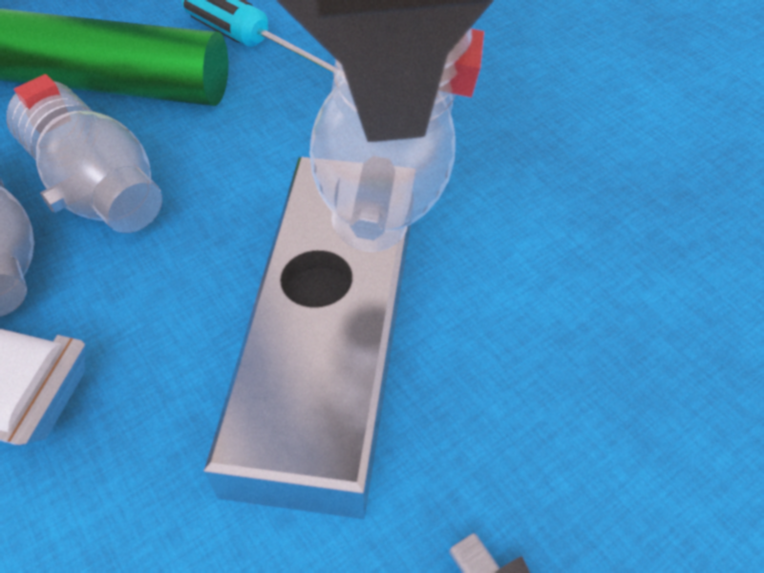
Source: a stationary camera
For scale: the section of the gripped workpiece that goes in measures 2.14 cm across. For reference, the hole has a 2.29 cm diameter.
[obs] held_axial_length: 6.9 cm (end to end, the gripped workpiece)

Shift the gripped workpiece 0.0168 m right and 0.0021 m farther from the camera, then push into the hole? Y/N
No. That move goes the wrong way. Swing the gripped workpiece's top 7° left and 4° farther from the camera, pivoting on its tip. Shift the gripped workpiece 0.0168 m left and 0.0021 m farther from the camera. Then push it straight in.
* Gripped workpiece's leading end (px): [369, 222]
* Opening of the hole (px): [316, 278]
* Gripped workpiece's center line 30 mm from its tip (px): [383, 147]
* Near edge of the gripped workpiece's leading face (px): [371, 251]
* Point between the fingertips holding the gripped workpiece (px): [389, 90]
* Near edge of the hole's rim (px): [317, 307]
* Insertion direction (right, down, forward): [0.00, 0.60, 0.80]
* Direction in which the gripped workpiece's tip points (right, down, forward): [-0.13, 0.55, 0.82]
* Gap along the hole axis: 0.0267 m
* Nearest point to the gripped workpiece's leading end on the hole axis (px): [309, 220]
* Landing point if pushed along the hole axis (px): [370, 279]
